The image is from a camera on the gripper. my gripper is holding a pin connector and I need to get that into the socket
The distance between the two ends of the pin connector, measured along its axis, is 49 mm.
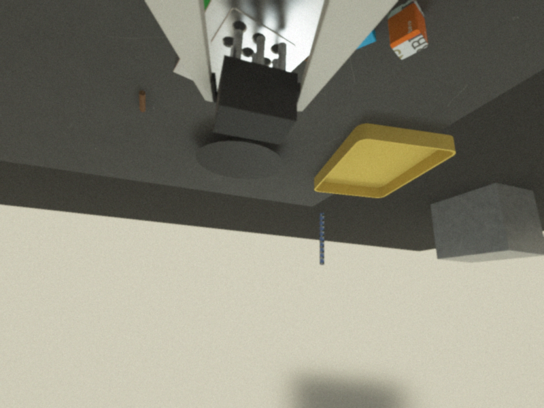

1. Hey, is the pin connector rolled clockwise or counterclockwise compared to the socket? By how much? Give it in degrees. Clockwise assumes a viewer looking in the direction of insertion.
counterclockwise, 18 degrees
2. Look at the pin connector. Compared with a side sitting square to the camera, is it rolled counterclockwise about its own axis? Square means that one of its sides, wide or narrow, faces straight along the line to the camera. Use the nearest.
no
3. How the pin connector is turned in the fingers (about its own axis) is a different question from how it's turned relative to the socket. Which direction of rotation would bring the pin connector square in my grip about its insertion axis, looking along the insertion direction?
Counterclockwise
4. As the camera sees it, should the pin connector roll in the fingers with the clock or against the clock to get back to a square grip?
against the clock
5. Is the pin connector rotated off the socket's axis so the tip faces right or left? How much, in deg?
0 degrees
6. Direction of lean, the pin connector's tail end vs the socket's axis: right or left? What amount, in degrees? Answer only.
0 degrees
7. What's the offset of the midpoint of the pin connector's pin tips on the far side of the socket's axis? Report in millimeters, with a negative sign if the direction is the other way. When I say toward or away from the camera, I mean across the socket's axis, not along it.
-3.2
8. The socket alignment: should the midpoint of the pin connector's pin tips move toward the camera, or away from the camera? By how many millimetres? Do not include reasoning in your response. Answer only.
away, 3.2 mm
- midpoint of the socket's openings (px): (253, 45)
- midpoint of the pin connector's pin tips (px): (258, 47)
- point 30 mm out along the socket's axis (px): (249, 90)
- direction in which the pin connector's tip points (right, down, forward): [0.04, -0.95, 0.30]
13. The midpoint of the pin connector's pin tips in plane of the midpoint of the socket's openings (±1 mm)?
no
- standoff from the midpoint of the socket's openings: 4.1 mm
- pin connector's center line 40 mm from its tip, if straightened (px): (253, 110)
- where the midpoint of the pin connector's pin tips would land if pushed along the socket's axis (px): (258, 41)
